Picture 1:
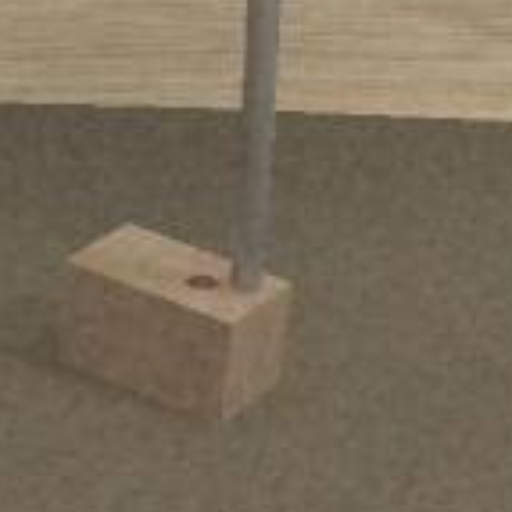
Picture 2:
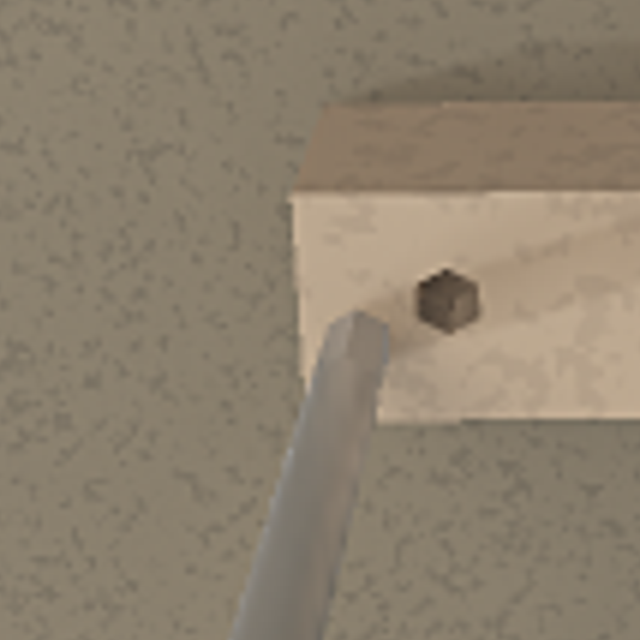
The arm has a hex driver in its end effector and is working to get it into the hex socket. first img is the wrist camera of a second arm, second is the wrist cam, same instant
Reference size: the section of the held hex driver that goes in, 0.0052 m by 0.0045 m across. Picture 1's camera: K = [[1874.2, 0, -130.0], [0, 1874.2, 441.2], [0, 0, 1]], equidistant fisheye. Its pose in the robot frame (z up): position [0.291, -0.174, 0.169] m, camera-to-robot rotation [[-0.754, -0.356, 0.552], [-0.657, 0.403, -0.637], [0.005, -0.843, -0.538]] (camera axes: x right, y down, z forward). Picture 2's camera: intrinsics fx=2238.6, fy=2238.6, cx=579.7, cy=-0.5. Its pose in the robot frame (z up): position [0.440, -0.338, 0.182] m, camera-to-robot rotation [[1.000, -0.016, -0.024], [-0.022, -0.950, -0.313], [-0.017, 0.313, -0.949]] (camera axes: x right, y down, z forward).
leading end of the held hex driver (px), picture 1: (246, 287)
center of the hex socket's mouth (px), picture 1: (201, 282)
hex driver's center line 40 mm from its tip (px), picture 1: (260, 62)
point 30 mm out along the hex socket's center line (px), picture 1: (218, 112)
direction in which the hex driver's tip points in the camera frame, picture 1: [0.04, 0.82, 0.58]
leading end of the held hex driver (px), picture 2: (359, 338)
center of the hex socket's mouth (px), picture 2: (447, 301)
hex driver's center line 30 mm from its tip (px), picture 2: (307, 526)
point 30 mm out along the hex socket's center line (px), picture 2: (412, 512)
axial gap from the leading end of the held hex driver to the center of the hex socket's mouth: 0.3 mm
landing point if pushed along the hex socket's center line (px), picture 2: (359, 336)
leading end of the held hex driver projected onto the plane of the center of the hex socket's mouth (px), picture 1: (246, 289)
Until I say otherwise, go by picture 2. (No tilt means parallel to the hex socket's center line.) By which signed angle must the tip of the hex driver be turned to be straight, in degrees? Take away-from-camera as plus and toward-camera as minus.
-4°
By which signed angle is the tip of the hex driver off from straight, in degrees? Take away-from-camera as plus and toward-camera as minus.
+4°
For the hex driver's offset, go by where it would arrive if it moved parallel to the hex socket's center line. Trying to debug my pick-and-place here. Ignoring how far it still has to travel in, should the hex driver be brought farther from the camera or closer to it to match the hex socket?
Closer
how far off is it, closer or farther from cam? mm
farther, 4.3 mm
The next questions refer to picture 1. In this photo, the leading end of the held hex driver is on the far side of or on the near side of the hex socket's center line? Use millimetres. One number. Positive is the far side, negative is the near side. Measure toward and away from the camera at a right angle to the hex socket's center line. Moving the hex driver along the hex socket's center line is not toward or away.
-0.8
